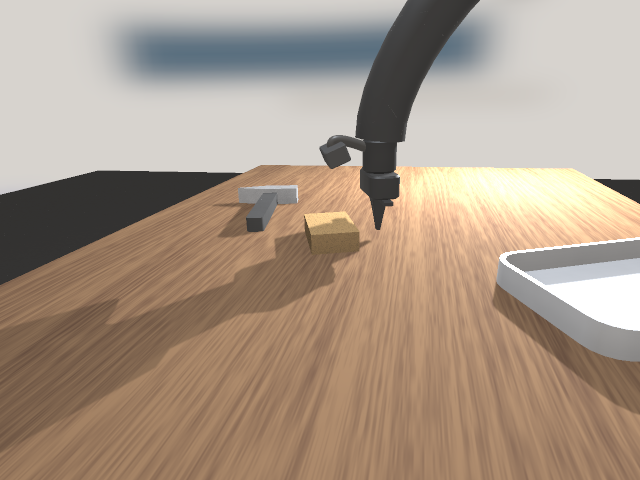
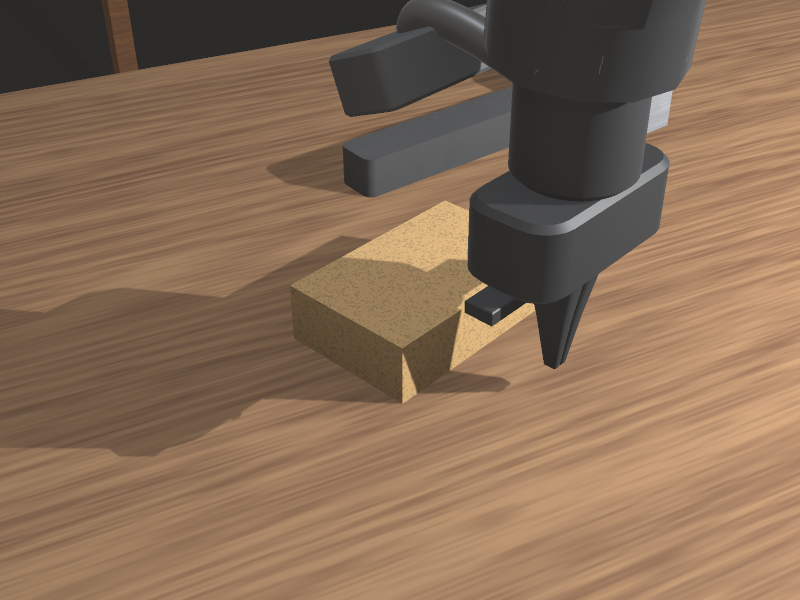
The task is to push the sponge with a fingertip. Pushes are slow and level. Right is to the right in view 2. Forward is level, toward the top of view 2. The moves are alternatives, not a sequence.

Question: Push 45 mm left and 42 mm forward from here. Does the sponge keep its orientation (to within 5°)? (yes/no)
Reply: yes

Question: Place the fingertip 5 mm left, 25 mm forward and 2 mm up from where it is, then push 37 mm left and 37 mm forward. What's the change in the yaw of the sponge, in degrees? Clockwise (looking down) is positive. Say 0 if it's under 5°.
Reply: -21

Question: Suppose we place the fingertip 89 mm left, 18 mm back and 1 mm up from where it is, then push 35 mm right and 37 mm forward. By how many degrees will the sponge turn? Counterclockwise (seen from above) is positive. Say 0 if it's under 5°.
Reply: 10

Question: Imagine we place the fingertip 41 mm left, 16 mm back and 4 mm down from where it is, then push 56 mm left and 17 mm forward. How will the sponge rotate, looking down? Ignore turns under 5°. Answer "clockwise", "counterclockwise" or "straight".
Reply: clockwise

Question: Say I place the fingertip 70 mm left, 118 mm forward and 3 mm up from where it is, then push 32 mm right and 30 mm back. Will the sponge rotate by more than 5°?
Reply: Yes.

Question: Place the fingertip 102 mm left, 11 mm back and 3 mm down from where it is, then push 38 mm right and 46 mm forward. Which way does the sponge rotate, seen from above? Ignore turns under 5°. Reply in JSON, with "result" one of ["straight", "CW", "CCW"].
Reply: {"result": "straight"}

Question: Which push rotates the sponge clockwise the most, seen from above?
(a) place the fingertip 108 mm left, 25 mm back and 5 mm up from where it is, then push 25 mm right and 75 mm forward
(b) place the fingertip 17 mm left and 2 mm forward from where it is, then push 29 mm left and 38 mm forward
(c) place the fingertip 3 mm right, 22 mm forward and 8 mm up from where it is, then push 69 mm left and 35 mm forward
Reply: (a)

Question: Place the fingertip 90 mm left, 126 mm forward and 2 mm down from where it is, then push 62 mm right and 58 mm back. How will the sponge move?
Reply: It slides, and turns clockwise by about 30° (seen from above).

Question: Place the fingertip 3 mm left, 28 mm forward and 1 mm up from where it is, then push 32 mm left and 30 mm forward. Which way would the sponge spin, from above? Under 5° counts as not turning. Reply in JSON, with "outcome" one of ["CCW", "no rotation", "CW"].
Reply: {"outcome": "CCW"}

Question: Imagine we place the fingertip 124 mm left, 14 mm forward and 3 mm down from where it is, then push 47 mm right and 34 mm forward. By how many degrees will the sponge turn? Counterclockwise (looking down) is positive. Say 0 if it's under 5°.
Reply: -8

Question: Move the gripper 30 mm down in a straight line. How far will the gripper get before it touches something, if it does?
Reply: About 13 mm

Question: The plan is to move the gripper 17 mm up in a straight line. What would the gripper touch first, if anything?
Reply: Nothing
